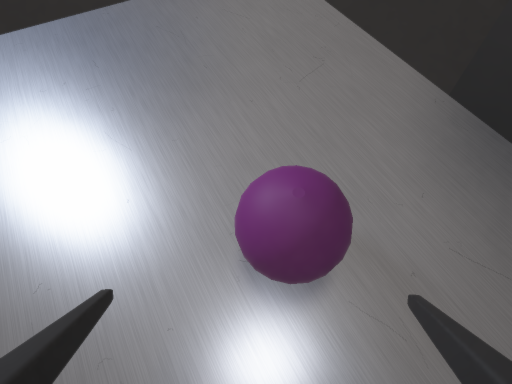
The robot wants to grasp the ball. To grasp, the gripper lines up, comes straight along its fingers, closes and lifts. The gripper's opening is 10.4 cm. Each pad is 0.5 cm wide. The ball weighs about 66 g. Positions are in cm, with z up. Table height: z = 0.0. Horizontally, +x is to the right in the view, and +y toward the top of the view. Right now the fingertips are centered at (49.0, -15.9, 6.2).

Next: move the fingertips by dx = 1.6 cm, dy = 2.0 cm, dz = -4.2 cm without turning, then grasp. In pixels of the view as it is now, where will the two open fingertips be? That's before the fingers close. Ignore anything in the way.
(186, 276) and (396, 280)

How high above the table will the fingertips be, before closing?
2.0 cm

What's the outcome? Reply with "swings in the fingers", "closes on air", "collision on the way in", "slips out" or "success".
slips out
